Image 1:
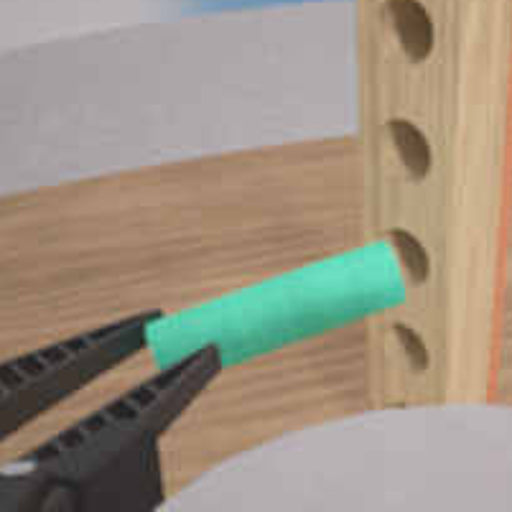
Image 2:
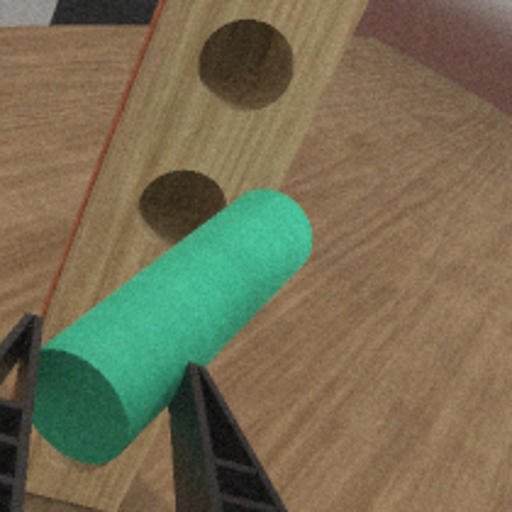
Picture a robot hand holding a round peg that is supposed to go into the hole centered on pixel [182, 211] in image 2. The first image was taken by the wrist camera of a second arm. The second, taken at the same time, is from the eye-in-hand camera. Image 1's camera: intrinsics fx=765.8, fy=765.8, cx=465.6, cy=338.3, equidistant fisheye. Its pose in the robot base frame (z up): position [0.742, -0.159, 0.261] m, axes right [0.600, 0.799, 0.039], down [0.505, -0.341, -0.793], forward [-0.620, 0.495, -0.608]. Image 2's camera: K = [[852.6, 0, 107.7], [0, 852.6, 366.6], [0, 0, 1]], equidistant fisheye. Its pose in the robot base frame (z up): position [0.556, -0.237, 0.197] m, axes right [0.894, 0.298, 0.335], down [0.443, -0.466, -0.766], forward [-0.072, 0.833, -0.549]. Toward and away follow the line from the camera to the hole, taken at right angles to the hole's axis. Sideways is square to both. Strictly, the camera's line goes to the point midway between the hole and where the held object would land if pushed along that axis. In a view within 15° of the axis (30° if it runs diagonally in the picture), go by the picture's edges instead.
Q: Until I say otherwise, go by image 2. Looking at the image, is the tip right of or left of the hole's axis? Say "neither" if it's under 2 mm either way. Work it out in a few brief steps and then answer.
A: Tip at (269, 233), hole at (182, 211)
Gap along the axis ≈ 24.6 mm
Pushed straight in, it lands at (252, 190)
Its miss has a component of 73.4 px right
Scale that way ≈ 3.82 px/mm
Offset = 73.4 / 3.82 = 19.2 mm
Final answer: right
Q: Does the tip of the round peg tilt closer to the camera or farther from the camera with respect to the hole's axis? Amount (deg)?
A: farther, 13°
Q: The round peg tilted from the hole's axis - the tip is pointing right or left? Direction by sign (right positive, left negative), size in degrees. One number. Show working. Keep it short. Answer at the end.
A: Tip at (269, 233)
50 mm back along its center line: (165, 325)
If it were straight, that would be at (313, 355)
The difference has a component of 136.1 px left
At about 5.3 px/mm, that's 136.1 / 5.3 = 25.7 mm
Its tail end leans asin(25.7 / 50) = 31° that way, so its tip points right
Final answer: 31
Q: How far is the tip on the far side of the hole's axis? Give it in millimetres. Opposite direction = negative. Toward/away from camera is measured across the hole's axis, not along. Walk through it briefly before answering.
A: Image 2: tip at (269, 233), hole at (182, 211)
Image 1: tip at (393, 271), hole at (403, 257)
Let g be the gap along the axis, d the offset away from image 2's camera, and s the offset to the right in image 2
s ≈ 19.2 mm
In image 2 it looks 8.7 mm out along the axis: 0.44 g + 0.89 d - 0.09 s = 8.7
In image 1 it looks 5.4 mm out along the axis: 0.74 g + 0.08 d - 0.67 s = 5.4
Solving: g = 24.7 mm, d = -0.5 mm
Final answer: -0.5
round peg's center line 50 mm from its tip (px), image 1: (248, 323)
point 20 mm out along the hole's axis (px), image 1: (368, 281)
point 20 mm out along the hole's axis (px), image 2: (189, 247)
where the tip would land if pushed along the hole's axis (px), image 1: (437, 241)
